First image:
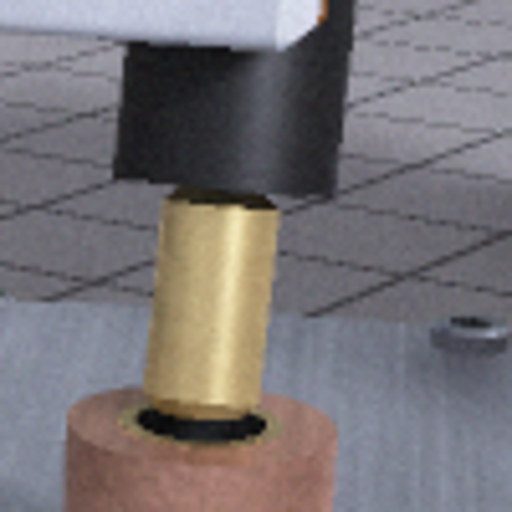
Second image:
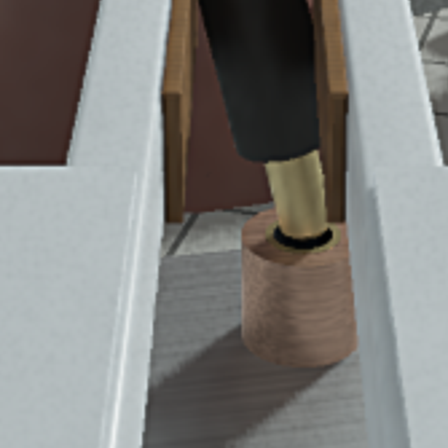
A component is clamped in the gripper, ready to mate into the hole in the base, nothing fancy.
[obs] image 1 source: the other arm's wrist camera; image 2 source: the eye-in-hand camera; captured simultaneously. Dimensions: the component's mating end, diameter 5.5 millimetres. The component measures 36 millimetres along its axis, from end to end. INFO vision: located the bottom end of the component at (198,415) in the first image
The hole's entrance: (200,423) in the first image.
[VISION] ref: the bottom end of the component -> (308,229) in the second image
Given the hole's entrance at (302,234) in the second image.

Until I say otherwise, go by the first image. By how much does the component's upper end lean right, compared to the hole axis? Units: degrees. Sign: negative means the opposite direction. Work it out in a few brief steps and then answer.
Bottom at (198,415)
10 mm back along its center line: (220,208)
If it were straight, that would be at (208,214)
The difference has a component of 11.8 px right
At about 21.59 px/mm, that's 11.8 / 21.59 = 0.5 mm
Its upper end leans asin(0.5 / 10) = 3° that way, so its bottom points left
Answer: 3
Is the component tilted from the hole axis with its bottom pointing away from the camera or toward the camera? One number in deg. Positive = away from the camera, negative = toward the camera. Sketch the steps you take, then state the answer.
If it were straight, the component would be seen about 72° from end-on
It's seen about 85° from end-on
Its upper end leans 85 - 72 = 13° away from the camera, so its bottom points toward the camera
Answer: -13
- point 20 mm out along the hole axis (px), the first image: (220,15)
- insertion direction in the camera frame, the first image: [0.02, 0.96, 0.27]
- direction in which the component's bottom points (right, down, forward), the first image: [-0.09, 0.99, 0.08]
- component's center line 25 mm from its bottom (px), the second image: (255,12)
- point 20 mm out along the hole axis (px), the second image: (305,58)
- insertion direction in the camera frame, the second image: [0.00, 0.92, 0.38]
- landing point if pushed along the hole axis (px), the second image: (308,234)
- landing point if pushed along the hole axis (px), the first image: (198,426)
